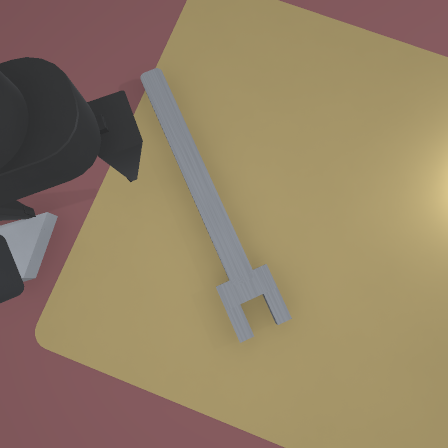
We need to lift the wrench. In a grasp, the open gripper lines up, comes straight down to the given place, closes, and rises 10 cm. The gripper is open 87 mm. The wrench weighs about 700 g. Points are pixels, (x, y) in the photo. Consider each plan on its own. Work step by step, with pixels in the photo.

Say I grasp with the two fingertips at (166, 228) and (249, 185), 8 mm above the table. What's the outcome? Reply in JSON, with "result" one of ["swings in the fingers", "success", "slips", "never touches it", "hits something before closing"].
Way in: clear.
The fingers overlap it by 5 mm from their tips.
Width at the pads: 22 mm
Once gripped, the pads press on it head-on.
Weight: about 700 g
Center of mass: (209, 205), 1 mm horizontally from the middle of where it's gripped
The pads can hold that.
Answer: {"result": "success"}

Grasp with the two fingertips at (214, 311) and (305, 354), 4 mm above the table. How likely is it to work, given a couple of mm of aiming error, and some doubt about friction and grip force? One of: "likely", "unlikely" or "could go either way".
Way in: clear.
The fingers overlap it by 9 mm from their tips.
They meet a corner or a slope.
That's too steep for friction to hold.
Answer: unlikely

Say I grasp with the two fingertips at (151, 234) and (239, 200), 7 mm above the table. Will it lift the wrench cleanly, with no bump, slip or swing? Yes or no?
Way in: clear.
The fingers overlap it by 6 mm from their tips.
Width at the pads: 22 mm
Once gripped, the pads press on it head-on.
Weight: about 700 g
Center of mass: (209, 205), 6 mm horizontally from the middle of where it's gripped
The pads can hold that.
Answer: Yes
